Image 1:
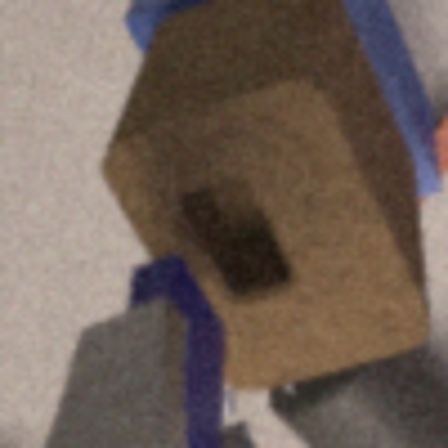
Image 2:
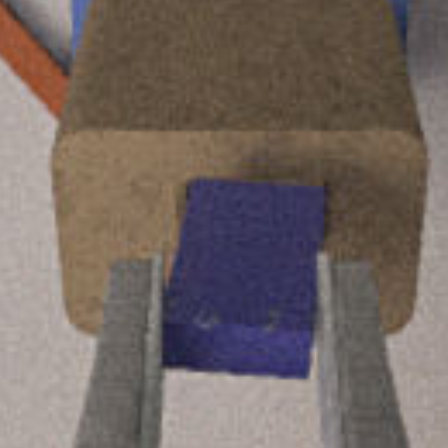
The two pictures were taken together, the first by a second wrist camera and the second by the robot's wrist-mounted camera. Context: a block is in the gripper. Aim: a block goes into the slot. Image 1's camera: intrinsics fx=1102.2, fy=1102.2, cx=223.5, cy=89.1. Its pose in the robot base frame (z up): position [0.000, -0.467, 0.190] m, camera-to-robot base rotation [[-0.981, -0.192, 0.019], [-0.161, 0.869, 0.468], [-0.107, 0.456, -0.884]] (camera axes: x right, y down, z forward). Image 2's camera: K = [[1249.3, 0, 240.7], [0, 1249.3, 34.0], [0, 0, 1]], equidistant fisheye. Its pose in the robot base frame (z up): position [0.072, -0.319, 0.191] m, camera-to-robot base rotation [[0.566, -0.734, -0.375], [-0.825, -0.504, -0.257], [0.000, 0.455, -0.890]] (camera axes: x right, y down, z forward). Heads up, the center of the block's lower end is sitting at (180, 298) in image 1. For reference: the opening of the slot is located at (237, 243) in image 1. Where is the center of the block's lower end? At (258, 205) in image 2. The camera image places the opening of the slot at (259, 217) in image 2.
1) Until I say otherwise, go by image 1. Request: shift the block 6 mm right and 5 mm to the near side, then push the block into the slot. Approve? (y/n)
No. Swing the block's tail end 5° left and 4° to the near side, pivoting on its leading end. Then make that move, and slide it straight in.
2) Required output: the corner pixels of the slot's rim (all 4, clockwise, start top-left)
(175, 202), (242, 179), (296, 283), (232, 303)
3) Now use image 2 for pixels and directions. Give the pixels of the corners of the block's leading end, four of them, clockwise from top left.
(192, 177), (325, 185), (323, 233), (194, 224)
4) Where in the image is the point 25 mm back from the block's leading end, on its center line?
(235, 348)
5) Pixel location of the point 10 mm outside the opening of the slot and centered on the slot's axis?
(260, 264)
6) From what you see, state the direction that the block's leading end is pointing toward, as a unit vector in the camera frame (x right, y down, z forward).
[0.11, -0.48, 0.87]
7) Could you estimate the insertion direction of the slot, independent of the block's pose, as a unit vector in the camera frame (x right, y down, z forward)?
[0.00, -0.46, 0.89]
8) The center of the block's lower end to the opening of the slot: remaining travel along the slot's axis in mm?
9 mm
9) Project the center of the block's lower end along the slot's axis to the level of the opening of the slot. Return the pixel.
(257, 165)
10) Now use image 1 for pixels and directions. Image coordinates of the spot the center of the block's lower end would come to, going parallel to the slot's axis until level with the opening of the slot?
(188, 260)
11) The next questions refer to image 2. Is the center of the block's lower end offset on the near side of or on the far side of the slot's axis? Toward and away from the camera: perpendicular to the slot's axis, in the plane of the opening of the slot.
Near side
